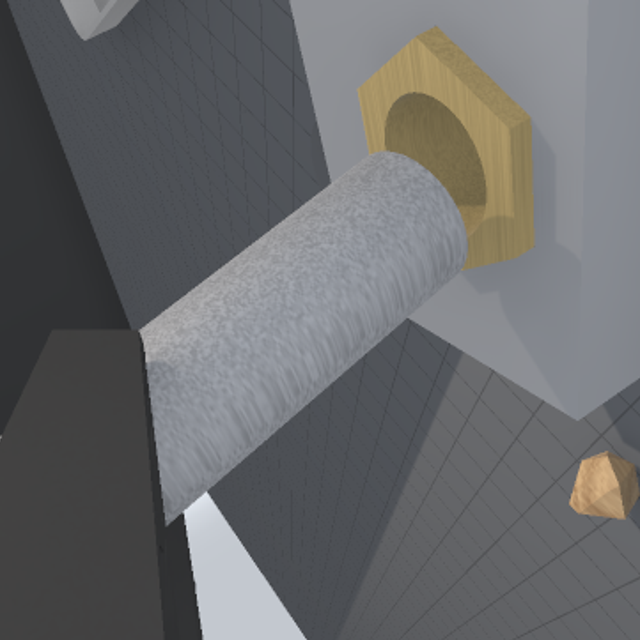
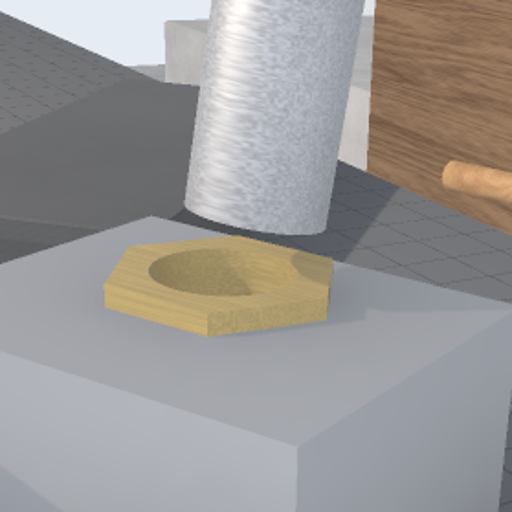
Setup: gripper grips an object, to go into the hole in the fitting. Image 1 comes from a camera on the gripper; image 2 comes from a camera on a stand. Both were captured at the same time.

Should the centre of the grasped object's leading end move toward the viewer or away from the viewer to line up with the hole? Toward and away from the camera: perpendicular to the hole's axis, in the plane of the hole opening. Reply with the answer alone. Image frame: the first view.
away
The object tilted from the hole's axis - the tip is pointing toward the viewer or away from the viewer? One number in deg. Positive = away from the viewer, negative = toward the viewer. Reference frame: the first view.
+5
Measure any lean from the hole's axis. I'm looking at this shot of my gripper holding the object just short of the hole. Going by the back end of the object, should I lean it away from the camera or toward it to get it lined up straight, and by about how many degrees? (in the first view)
Away from the camera, 5°
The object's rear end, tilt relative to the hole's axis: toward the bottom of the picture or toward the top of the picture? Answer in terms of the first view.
down
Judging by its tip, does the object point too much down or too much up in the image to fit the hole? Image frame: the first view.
up
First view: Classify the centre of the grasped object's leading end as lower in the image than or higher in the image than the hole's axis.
lower
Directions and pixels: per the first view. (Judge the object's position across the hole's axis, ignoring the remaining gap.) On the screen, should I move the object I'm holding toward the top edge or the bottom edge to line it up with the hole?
top
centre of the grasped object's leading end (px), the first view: (408, 219)
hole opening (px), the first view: (432, 169)
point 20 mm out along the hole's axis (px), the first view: (335, 224)
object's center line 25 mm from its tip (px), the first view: (297, 309)
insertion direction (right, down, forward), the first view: [0.83, -0.52, 0.20]
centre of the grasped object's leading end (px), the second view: (255, 215)
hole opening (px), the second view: (223, 271)
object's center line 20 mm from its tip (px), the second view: (273, 96)
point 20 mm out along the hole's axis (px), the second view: (224, 154)
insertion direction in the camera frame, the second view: [-0.07, 0.90, 0.43]
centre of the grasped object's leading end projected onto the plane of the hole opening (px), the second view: (254, 268)
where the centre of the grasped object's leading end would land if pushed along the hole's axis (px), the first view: (453, 193)
